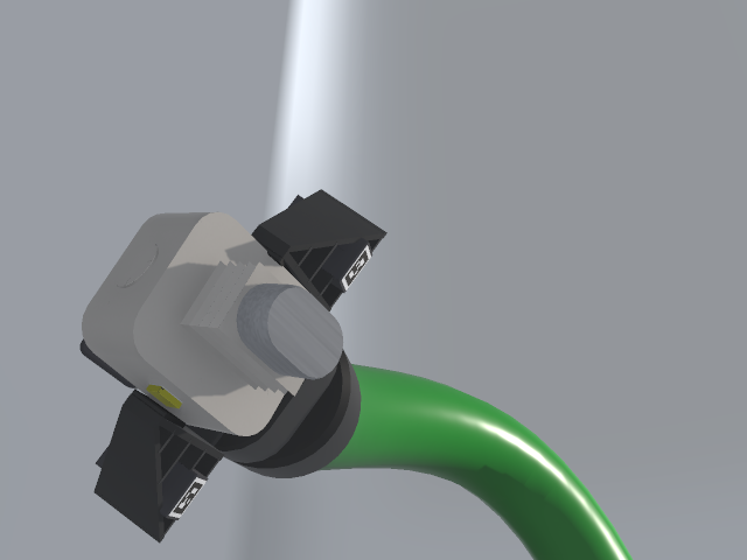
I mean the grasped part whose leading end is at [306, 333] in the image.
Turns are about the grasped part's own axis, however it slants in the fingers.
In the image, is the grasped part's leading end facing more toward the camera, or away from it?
toward

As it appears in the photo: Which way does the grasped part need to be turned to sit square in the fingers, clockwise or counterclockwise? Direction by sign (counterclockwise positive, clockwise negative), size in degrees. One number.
+3

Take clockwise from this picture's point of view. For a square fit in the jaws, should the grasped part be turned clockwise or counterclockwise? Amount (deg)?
counterclockwise, 3°
